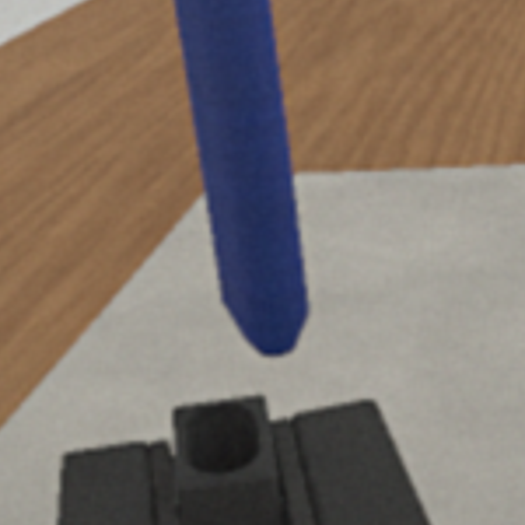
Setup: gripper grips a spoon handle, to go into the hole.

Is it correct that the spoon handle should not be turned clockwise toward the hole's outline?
No

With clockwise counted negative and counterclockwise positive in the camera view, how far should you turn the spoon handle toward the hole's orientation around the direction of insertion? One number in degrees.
-24°

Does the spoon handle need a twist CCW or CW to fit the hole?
It needs a 24° twist CW.

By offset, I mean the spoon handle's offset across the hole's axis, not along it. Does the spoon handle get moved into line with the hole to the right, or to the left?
left
